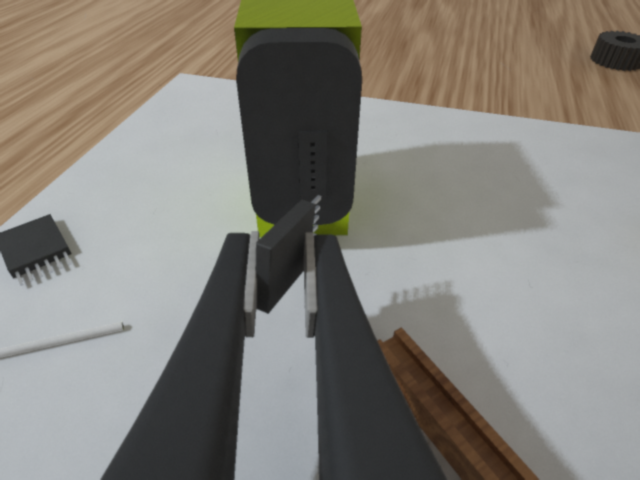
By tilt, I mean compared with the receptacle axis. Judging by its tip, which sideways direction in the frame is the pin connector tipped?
Right

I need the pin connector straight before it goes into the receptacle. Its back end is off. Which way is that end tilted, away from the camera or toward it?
Toward the camera.

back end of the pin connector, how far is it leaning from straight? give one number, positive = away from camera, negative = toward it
-13°

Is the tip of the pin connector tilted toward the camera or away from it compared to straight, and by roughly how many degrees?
Away from the camera, 13°

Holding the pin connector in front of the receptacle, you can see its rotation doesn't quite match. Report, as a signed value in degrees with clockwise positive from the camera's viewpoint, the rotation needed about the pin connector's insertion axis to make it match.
-4 degrees

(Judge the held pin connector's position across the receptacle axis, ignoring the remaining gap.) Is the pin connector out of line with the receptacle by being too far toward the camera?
No

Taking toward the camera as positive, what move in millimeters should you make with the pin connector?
5.2 mm
